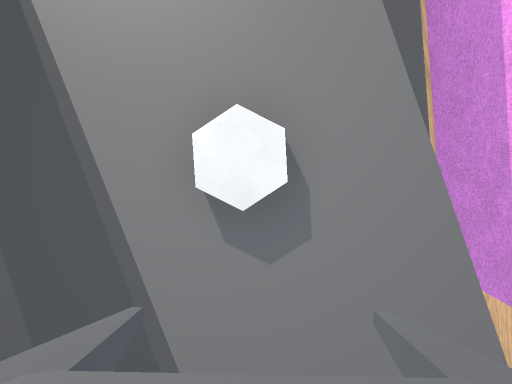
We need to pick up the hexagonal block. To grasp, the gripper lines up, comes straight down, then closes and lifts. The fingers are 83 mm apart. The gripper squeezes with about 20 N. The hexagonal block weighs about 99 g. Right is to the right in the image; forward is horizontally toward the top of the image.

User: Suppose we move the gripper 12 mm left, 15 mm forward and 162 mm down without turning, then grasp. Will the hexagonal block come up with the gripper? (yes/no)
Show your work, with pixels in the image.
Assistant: Open fingertips: (190, 215) and (297, 217)
Their height above the table: 14 mm
Way in: clear.
Between the pads: nothing. They close 3 mm to the side of it.
Answer: no
